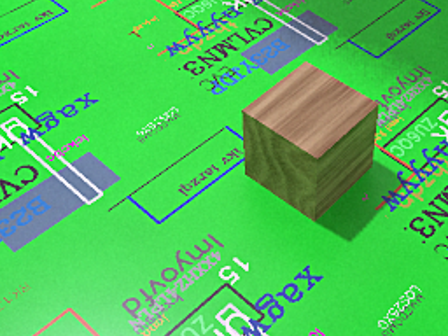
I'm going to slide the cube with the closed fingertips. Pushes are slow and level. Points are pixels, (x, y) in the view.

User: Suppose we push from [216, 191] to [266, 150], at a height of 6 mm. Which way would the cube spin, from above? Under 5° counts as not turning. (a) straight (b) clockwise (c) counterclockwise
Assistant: b
